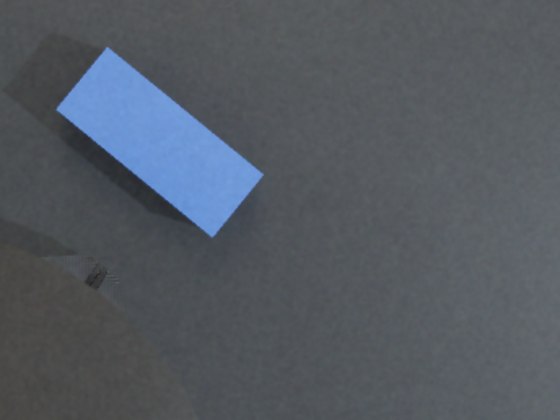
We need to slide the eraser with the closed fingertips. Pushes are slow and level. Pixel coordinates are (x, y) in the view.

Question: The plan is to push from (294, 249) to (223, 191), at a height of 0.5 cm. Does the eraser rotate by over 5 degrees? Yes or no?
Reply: No
